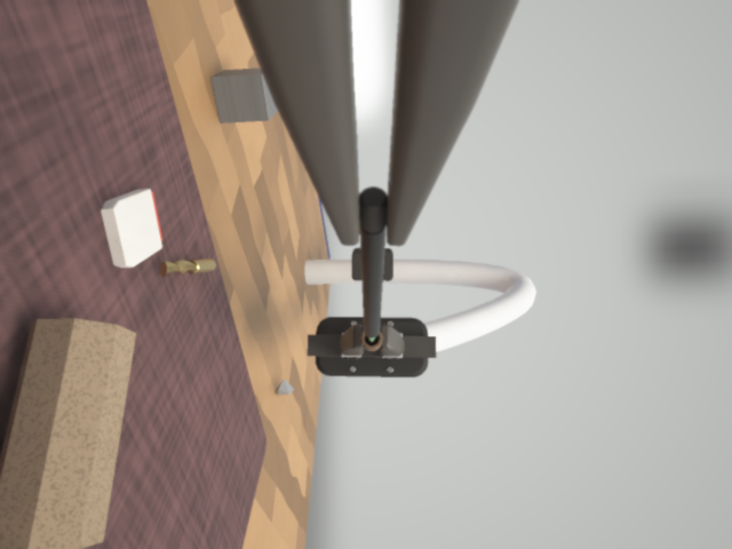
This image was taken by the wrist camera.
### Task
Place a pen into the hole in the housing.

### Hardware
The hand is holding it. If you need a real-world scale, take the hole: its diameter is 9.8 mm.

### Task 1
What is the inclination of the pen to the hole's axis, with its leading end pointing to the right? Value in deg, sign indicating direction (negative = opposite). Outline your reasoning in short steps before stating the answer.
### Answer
Leading end at [371, 340]
50 mm back along its center line: [372, 311]
If it were straight, that would be at [371, 333]
The difference has a component of 0.4 px to the right
At about 2.12 px/mm, that's 0.4 / 2.12 = 0.2 mm
Its tail end leans asin(0.2 / 50) = 0° that way
So: 0

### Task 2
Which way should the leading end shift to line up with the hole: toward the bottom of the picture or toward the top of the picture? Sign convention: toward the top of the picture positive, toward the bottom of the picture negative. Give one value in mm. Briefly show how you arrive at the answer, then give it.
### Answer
Leading end at [371, 340], hole at [371, 338]
Gap along the axis ≈ 25.9 mm
Pushed straight in, it lands at [371, 343]
Its miss has a component of 5.5 px toward the bottom of the picture
Scale that way ≈ 1.62 px/mm
Offset = 5.5 / 1.62 = 3.4 mm
So: 3.4

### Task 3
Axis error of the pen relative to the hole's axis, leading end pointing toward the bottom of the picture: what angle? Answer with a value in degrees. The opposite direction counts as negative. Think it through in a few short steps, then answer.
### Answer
Leading end at [371, 340]
50 mm back along its center line: [372, 311]
If it were straight, that would be at [371, 333]
The difference has a component of 22.5 px toward the top of the picture
At about 2.11 px/mm, that's 22.5 / 2.11 = 10.7 mm
Its tail end leans asin(10.7 / 50) = 12° that way, so its leading end points toward the bottom of the picture
So: 12

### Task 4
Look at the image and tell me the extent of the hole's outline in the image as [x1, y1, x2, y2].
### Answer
[363, 330, 379, 345]
